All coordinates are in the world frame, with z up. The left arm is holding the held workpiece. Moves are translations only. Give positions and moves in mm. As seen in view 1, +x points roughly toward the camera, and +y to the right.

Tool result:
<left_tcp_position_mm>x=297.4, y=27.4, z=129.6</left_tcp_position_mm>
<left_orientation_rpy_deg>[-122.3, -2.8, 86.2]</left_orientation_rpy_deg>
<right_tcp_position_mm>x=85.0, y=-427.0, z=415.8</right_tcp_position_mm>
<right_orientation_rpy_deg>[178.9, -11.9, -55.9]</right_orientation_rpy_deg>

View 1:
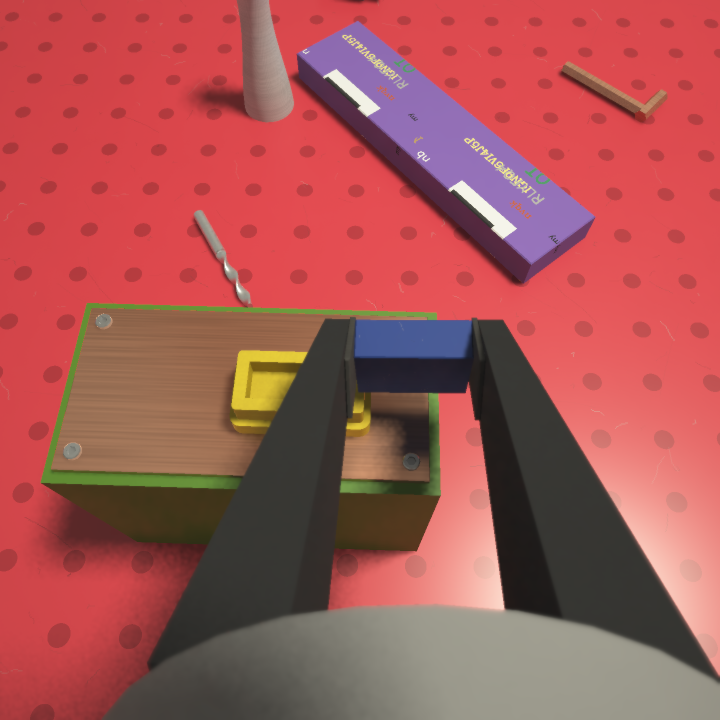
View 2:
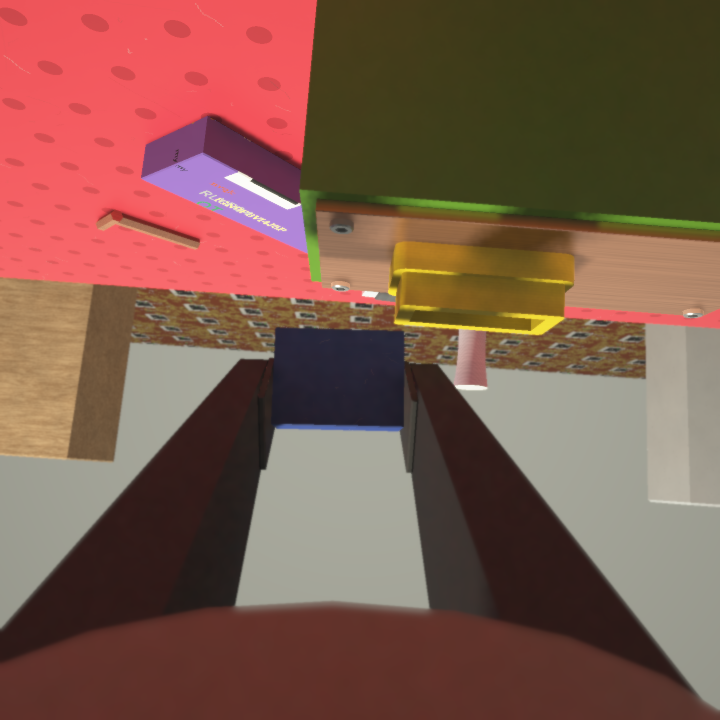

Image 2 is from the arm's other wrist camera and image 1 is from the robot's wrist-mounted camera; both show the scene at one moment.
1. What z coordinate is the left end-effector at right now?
129.6
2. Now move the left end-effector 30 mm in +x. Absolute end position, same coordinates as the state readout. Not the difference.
x=327.4, y=27.4, z=129.6
